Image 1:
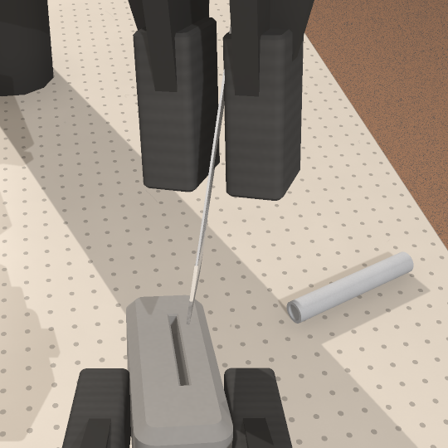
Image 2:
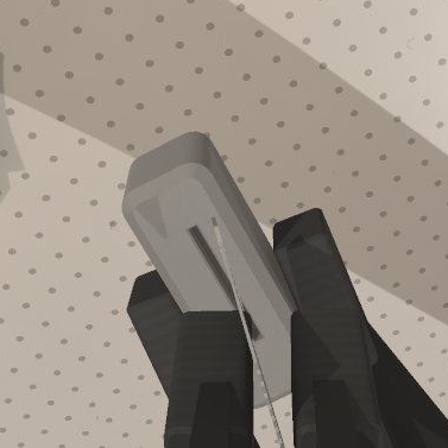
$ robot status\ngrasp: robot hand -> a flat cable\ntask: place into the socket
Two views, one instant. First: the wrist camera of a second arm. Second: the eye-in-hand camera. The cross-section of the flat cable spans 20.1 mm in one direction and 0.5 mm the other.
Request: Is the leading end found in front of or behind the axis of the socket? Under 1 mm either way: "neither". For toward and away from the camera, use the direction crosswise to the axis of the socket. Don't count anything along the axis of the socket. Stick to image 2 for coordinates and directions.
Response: In front

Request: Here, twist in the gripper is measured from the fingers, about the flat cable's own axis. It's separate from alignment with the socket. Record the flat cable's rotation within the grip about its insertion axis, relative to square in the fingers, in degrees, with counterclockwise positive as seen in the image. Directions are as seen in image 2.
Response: +15°

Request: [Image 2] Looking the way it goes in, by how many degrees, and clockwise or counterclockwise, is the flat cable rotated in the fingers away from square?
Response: It's rotated 15° counterclockwise away from square.

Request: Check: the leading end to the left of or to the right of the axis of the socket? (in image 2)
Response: Right

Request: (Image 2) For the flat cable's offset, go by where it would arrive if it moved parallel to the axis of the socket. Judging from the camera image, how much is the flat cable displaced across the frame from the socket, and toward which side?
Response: 1.0 mm toward the right

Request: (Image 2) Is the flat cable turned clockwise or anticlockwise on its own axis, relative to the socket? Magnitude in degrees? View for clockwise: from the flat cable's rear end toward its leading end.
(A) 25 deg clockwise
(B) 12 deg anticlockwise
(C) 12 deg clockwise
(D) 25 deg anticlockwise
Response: C

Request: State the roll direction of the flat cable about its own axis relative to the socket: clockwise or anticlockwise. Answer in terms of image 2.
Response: Clockwise

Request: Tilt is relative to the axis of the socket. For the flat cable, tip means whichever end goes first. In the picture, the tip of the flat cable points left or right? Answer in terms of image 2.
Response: left

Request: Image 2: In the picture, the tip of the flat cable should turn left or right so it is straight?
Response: right

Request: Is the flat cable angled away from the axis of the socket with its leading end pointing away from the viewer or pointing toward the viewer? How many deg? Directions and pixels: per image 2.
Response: 5 deg away

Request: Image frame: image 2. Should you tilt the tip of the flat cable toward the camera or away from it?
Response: toward
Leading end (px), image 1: [193, 296]
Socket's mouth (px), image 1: [178, 346]
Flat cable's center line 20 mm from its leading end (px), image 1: [210, 182]
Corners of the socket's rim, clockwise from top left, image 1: [169, 314], [176, 314], [189, 384], [180, 384]
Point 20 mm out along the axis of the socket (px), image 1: [179, 237]
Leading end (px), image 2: [233, 282]
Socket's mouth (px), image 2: [226, 285]
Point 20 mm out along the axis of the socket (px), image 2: [228, 355]
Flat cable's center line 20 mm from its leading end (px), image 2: [251, 343]
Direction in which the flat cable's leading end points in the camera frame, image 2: [-0.14, -0.23, 0.96]
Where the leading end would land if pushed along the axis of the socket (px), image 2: [232, 259]
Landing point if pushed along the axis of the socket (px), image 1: [192, 335]

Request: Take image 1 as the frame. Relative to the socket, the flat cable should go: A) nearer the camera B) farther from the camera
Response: A
